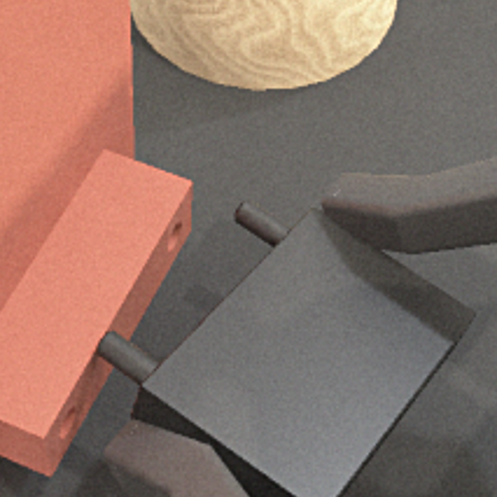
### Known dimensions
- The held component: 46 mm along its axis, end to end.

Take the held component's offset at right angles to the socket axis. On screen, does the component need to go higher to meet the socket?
No
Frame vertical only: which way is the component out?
Toward the top
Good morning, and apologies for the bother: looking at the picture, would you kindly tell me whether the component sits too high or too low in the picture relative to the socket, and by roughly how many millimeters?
Too high, by 11.9 mm
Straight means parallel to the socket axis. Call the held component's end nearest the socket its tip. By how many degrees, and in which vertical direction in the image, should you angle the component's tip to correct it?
12.9° down
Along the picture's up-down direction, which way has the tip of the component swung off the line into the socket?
Upward
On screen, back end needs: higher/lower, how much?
Higher, 12.9°
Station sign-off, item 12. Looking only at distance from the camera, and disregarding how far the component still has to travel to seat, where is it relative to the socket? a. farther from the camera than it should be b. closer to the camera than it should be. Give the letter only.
a
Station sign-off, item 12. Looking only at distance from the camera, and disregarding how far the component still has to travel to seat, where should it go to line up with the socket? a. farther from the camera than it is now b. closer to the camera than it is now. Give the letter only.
b
